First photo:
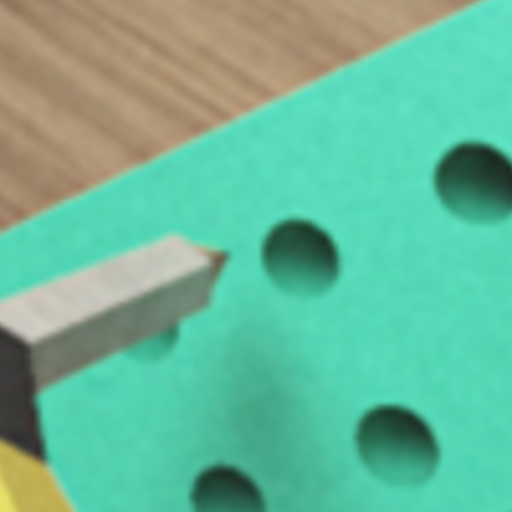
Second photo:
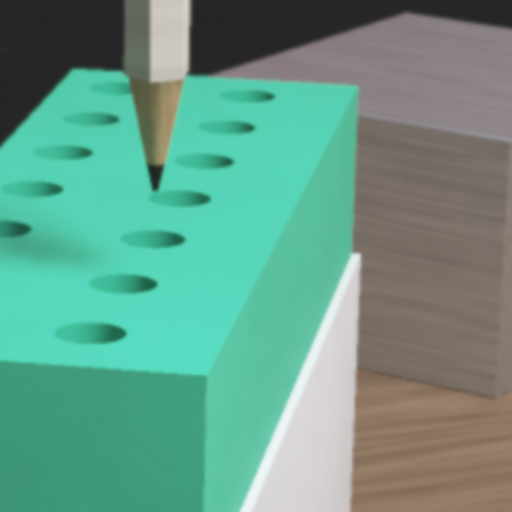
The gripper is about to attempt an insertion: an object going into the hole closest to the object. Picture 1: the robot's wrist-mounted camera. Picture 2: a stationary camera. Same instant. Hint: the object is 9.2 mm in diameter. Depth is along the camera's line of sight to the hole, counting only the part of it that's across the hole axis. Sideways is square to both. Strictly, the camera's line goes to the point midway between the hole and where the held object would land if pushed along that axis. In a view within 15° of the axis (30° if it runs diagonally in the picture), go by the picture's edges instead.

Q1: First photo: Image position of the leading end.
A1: (225, 255)
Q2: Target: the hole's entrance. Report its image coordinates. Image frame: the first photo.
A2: (300, 258)
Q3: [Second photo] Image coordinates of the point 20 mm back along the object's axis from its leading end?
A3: (156, 49)
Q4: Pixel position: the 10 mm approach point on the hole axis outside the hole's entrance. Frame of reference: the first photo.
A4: (271, 273)
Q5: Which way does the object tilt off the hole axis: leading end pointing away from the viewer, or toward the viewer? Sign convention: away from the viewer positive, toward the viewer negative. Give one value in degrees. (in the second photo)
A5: +3
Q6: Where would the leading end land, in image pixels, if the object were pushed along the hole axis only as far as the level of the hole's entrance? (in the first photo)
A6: (264, 238)
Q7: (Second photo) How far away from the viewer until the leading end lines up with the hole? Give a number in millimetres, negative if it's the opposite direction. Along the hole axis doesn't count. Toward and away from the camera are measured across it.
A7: -2.3
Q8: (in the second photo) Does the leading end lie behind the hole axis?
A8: Yes
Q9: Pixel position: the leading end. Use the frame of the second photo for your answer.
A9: (155, 190)
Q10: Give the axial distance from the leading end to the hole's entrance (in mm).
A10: 12.7 mm
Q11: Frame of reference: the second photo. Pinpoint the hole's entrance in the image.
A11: (123, 283)
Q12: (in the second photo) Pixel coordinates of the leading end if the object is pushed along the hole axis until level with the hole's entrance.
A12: (153, 279)
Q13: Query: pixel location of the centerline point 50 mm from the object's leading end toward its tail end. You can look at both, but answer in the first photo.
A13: (51, 333)
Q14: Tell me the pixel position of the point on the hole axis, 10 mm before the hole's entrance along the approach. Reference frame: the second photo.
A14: (124, 213)
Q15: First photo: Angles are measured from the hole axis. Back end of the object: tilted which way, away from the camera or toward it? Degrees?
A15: Toward the camera, 3°
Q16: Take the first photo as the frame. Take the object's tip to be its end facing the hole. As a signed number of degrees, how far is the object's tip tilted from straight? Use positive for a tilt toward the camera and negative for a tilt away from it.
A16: -3°
